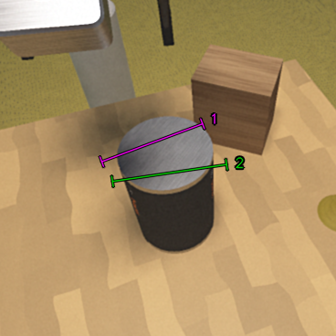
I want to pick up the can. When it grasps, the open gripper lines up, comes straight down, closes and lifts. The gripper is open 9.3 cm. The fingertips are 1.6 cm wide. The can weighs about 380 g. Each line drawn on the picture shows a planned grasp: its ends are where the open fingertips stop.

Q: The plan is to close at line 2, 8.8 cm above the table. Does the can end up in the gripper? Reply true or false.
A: true
